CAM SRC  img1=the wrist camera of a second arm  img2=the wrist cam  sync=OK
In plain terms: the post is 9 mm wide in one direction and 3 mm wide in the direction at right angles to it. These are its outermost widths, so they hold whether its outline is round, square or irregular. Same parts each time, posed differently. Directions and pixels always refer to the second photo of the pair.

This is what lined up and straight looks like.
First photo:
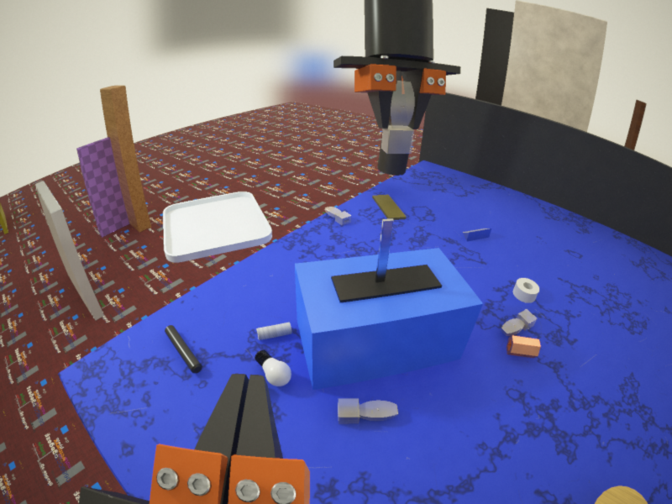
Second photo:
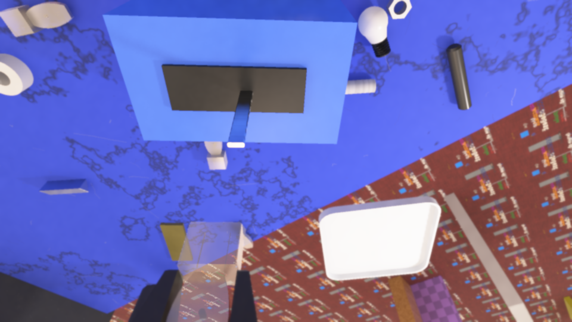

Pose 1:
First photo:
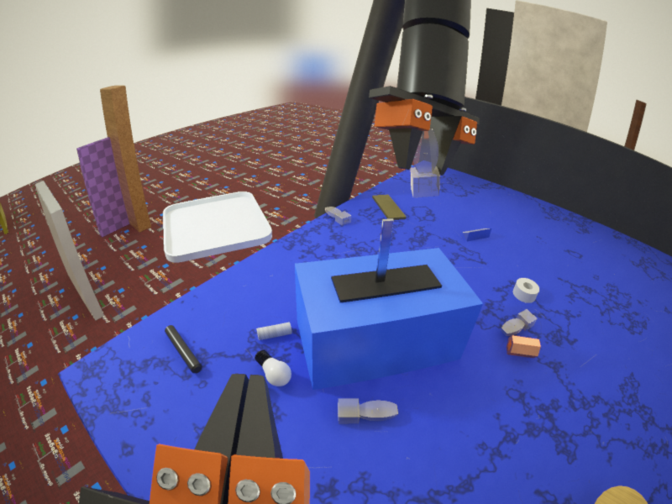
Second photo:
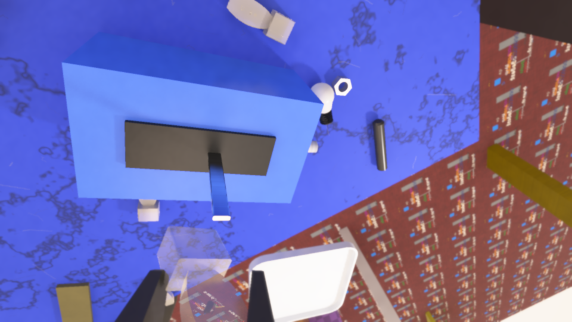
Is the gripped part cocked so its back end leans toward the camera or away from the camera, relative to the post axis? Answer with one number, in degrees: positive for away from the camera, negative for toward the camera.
-6
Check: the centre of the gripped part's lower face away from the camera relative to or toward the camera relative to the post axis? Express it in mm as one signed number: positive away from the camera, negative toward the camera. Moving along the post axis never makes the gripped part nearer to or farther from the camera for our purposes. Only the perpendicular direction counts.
-21.6
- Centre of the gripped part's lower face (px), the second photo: (187, 241)
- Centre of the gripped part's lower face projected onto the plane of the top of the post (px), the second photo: (188, 188)
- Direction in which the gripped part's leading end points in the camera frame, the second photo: [-0.49, -0.43, 0.76]
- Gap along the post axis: 32.6 mm

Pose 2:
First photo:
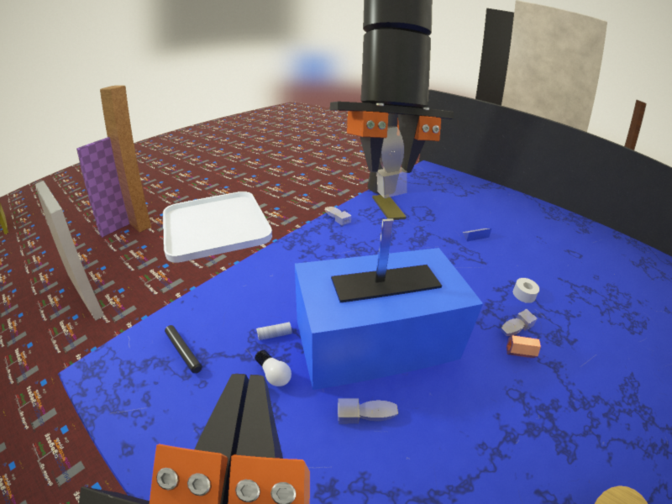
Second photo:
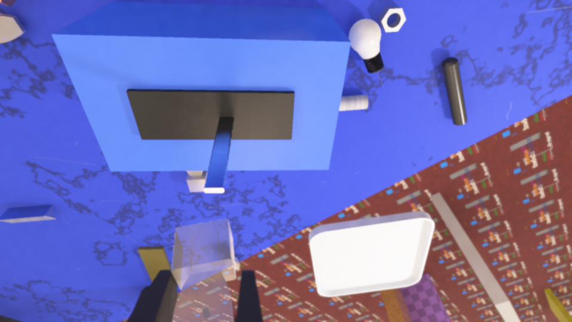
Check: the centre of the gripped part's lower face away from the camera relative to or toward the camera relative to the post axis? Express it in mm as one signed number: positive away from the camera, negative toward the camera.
-2.0
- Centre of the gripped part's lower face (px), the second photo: (205, 233)
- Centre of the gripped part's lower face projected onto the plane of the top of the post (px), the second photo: (213, 187)
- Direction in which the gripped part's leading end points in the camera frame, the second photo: [-0.20, -0.62, 0.76]
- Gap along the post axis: 25.3 mm

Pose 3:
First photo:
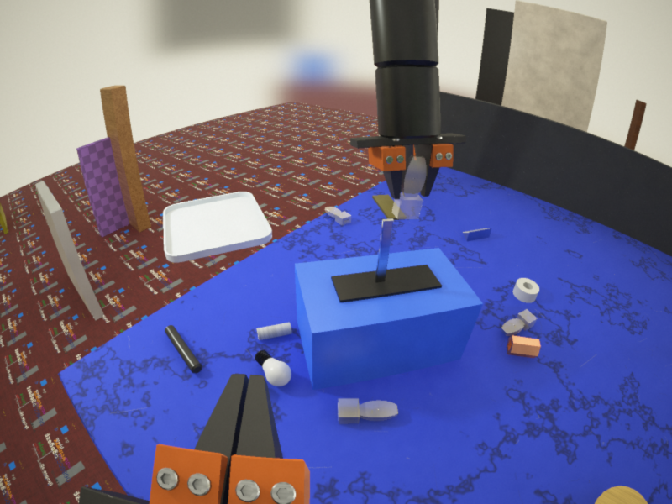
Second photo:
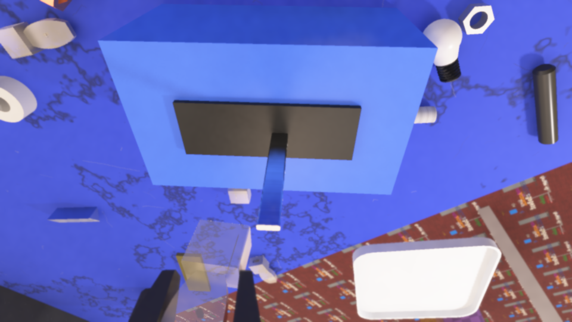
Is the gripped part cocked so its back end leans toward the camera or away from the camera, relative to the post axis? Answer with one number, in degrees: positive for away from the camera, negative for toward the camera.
1
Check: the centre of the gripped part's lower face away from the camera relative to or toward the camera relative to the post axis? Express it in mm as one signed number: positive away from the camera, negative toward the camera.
6.3
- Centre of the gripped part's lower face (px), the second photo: (226, 233)
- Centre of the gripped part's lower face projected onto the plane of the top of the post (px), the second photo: (226, 231)
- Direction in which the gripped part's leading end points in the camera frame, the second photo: [0.13, -0.62, 0.77]
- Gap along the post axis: 0.9 mm
